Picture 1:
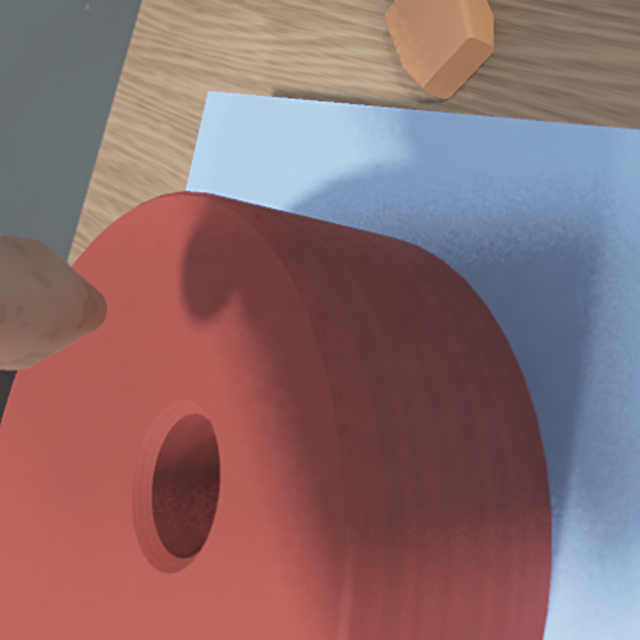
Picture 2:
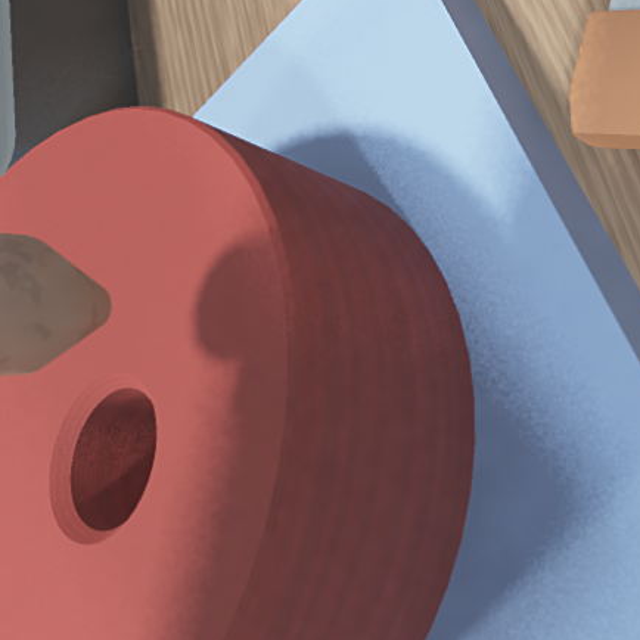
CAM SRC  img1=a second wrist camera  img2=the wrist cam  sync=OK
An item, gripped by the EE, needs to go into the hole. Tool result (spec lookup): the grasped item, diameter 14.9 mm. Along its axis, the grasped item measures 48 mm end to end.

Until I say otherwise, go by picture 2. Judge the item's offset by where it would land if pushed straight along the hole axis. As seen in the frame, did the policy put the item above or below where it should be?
Above

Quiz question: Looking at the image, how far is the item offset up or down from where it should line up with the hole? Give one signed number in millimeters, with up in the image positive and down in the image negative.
+17 mm

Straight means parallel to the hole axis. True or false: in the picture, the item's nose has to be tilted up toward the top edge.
False

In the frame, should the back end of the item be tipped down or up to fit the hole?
up

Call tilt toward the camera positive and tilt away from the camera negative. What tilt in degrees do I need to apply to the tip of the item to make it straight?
+11.3°

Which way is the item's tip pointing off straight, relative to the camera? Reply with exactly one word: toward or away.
away

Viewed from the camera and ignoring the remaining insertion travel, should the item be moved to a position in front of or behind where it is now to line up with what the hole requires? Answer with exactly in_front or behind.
behind

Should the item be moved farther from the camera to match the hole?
Yes

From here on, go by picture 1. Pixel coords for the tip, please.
(92, 310)

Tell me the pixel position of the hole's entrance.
(174, 485)

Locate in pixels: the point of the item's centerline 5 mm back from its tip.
(52, 306)

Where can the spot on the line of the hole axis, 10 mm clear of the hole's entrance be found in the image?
(90, 485)

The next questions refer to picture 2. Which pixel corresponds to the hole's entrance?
(101, 456)

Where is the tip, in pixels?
(95, 306)

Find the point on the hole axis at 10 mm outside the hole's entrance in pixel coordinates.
(18, 447)

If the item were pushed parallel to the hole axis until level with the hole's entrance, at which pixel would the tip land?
(190, 329)

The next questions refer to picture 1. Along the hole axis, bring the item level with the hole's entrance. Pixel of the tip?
(189, 323)

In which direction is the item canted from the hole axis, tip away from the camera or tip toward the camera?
Away

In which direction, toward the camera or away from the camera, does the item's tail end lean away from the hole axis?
Toward
